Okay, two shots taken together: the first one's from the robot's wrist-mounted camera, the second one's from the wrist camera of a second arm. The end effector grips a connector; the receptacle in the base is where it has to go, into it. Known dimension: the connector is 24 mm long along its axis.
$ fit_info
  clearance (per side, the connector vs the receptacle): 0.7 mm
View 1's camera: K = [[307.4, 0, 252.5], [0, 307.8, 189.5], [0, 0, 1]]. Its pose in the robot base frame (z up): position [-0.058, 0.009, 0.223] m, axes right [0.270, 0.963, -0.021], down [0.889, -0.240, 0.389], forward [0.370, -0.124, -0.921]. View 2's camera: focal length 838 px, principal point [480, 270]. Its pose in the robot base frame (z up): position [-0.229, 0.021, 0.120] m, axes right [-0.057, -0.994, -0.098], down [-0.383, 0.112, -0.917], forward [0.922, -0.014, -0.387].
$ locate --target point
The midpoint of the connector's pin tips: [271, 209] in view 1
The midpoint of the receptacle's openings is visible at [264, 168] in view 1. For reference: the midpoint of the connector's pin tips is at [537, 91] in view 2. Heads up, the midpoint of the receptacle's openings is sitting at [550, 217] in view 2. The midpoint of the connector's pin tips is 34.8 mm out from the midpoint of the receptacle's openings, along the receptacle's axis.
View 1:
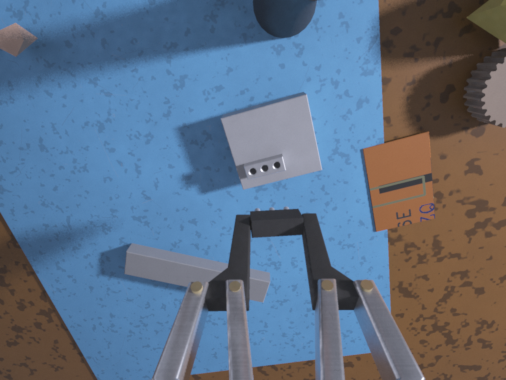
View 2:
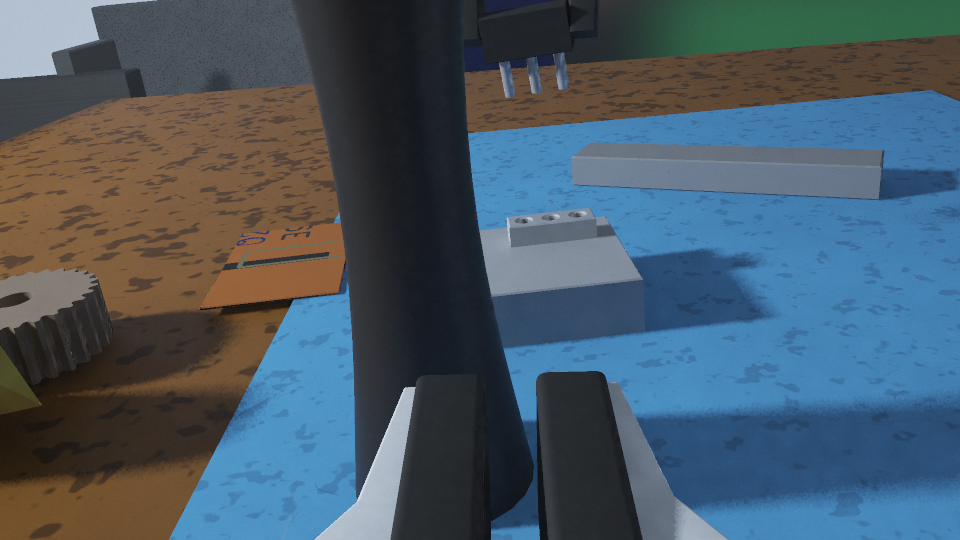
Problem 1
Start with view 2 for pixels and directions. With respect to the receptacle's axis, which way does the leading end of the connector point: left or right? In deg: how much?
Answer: right, 6°
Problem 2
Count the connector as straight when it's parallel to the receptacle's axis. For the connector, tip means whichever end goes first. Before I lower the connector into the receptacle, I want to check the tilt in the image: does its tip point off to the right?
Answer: Yes
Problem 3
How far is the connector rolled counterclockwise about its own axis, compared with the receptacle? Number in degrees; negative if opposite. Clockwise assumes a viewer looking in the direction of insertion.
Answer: -14
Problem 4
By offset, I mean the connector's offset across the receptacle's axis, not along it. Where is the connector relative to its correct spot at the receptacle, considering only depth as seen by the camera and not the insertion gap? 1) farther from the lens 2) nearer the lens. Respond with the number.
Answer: 1
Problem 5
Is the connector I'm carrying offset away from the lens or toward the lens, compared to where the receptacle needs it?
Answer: It's offset away from the lens.
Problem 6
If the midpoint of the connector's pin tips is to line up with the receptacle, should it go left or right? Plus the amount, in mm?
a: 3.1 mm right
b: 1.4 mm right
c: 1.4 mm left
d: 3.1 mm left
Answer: b
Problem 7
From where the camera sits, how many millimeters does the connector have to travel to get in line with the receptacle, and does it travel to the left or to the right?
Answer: 1.4 mm, to the right
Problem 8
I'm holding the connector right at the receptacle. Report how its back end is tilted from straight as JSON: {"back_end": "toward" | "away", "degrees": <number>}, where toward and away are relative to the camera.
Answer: {"back_end": "toward", "degrees": 4}
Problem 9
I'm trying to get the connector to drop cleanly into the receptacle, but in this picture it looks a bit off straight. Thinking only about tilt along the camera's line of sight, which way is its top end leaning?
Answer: Toward the camera
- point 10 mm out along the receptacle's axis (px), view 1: [265, 173]
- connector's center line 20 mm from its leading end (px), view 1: [276, 224]
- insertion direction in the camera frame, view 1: [0.02, -0.39, 0.92]
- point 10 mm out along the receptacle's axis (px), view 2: [548, 184]
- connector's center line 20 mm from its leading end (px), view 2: [525, 23]
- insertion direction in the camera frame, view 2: [0.10, 0.92, 0.39]
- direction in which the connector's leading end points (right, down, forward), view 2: [0.20, 0.87, 0.45]
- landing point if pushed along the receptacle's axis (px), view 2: [545, 204]
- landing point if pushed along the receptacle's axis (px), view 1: [269, 186]
